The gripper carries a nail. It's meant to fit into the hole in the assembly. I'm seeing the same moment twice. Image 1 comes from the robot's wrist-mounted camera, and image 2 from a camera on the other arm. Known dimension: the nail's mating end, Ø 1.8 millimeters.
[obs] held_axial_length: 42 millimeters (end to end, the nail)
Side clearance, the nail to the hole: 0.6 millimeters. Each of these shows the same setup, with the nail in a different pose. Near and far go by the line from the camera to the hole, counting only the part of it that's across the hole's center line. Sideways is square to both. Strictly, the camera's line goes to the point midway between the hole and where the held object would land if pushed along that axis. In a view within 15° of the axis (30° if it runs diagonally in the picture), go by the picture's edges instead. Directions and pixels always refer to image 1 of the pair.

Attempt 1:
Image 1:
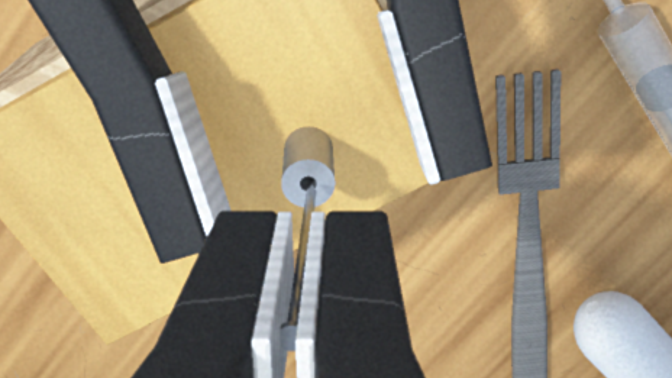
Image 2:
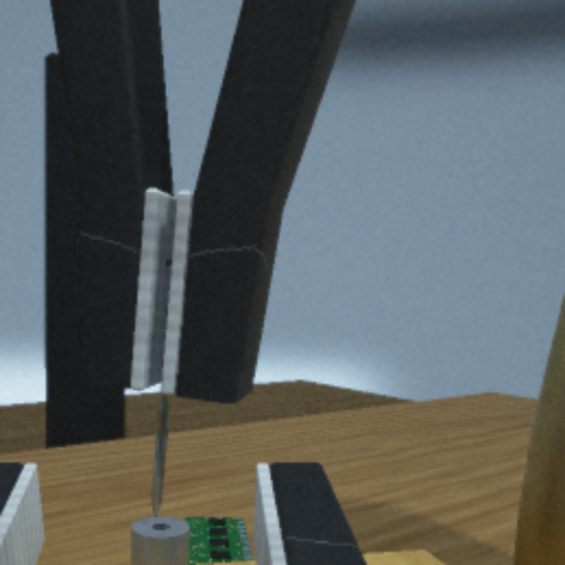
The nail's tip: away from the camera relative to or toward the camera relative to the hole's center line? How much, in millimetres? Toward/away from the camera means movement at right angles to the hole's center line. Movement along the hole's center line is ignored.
toward, 0.7 mm
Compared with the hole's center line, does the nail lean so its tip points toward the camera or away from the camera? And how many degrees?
toward, 1°
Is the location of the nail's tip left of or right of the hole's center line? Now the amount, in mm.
right, 0.7 mm
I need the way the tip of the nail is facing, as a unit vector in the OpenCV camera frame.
[0.00, -0.38, 0.92]

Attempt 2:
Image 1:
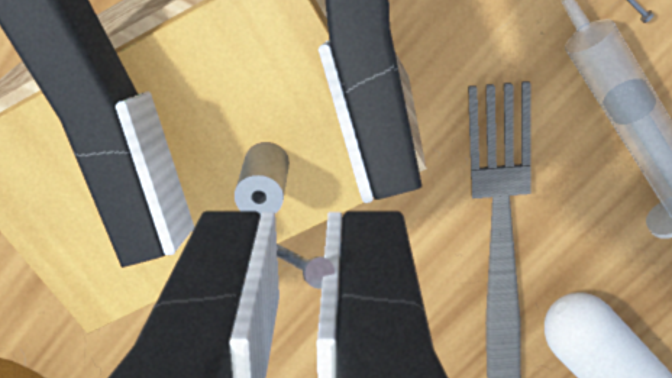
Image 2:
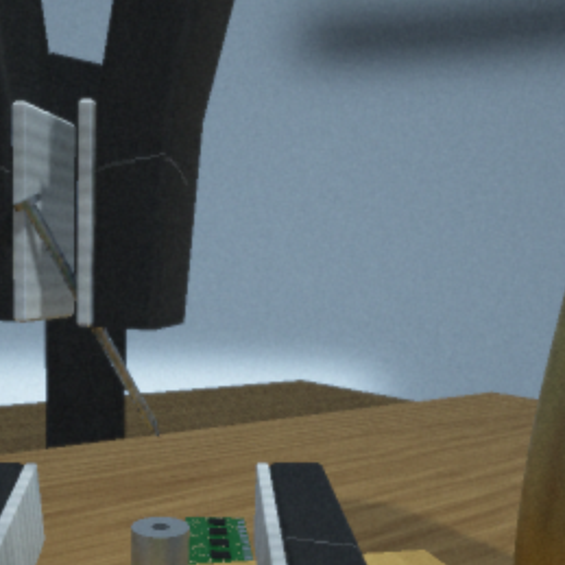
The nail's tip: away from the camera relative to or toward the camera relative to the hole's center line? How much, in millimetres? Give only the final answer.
toward, 0.9 mm
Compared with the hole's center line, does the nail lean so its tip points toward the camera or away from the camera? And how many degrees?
away, 29°
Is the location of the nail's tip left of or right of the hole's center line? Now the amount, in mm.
right, 0.1 mm
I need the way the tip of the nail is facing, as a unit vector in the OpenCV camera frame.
[-0.35, 0.03, 0.94]

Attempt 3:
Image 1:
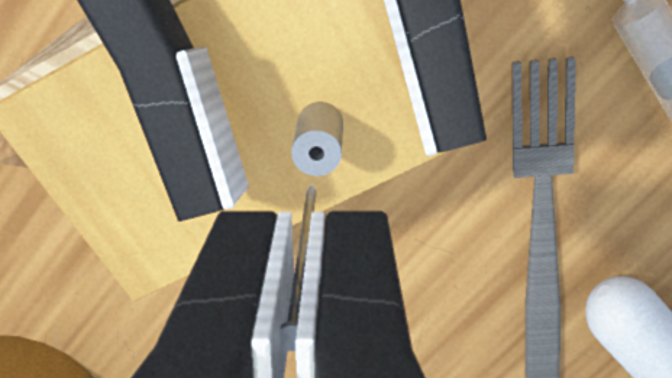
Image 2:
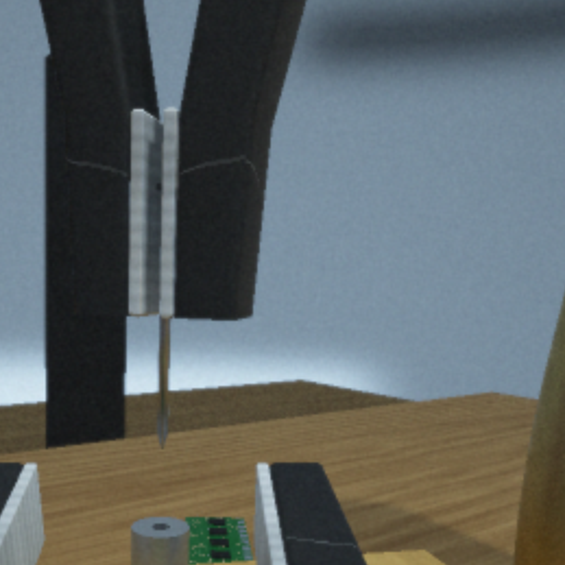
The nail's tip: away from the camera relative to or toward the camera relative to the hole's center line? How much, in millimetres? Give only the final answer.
0.0 mm
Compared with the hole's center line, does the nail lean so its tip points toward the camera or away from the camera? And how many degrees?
0°
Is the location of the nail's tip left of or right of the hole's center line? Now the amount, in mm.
0.0 mm
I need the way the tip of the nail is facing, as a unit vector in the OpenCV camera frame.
[0.00, -0.38, 0.92]

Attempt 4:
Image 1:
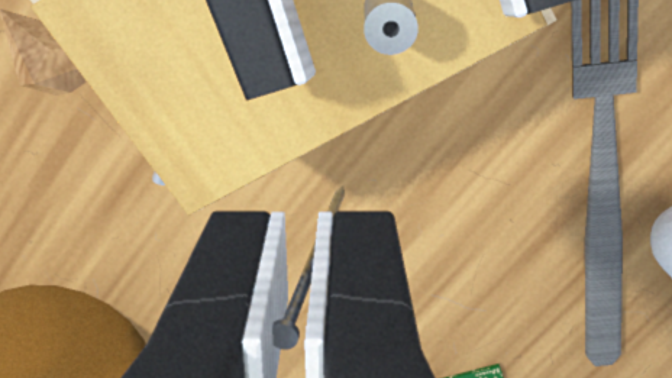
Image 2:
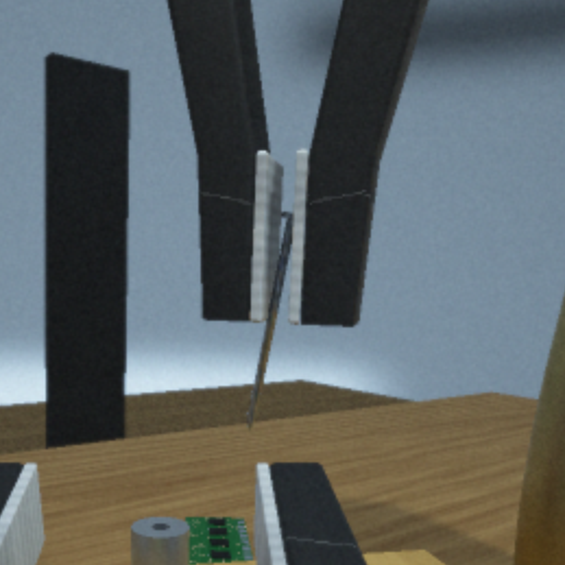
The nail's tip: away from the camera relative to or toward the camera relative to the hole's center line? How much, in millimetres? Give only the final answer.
away, 25.5 mm
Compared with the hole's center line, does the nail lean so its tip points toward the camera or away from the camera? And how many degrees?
0°
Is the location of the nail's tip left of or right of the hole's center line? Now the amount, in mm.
left, 8.9 mm
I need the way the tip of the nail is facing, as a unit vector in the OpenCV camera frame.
[0.16, -0.37, 0.91]

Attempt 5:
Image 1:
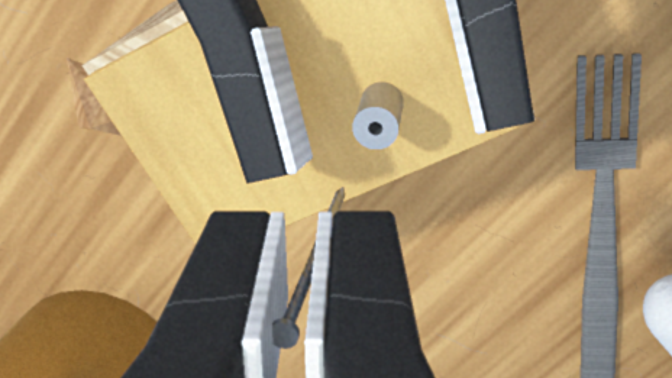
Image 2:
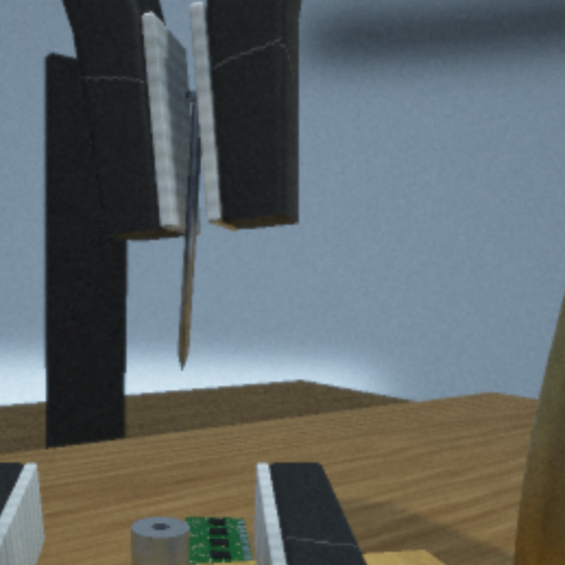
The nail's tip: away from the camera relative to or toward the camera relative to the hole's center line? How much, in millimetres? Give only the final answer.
away, 0.8 mm
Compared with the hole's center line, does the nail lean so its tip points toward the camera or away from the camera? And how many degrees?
0°
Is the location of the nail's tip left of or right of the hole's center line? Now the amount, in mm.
left, 2.9 mm
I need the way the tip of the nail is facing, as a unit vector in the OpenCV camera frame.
[0.16, -0.37, 0.92]

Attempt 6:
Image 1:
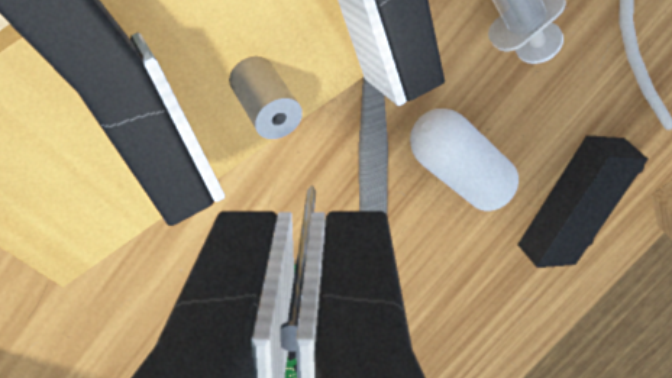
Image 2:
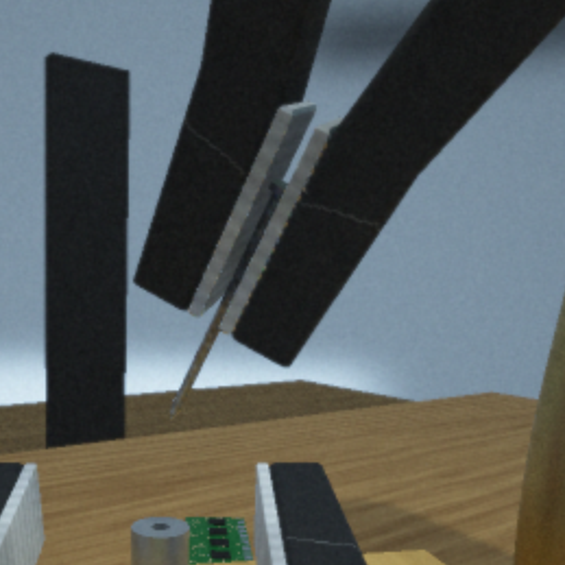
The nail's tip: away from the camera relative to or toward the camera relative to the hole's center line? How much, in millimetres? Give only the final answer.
away, 1.0 mm
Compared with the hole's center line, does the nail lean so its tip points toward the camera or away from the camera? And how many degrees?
away, 27°
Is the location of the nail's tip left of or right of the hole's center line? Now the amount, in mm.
left, 1.4 mm
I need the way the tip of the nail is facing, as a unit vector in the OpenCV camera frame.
[0.00, -0.38, 0.92]
